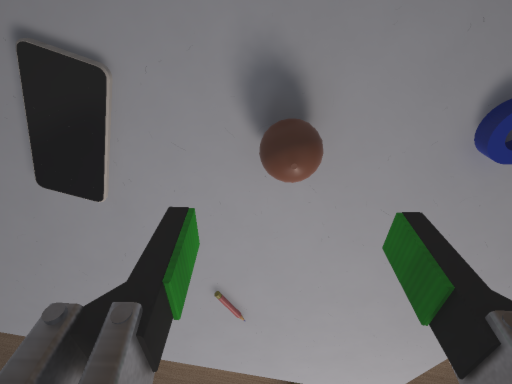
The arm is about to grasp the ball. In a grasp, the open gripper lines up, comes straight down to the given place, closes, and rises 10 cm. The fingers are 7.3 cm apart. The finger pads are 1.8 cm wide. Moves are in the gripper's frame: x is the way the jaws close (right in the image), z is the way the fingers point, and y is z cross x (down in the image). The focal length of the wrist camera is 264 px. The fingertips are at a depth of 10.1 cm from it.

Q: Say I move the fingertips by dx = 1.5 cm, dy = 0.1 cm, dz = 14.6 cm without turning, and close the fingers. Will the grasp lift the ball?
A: No.

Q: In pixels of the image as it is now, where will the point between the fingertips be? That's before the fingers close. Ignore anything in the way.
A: (293, 111)
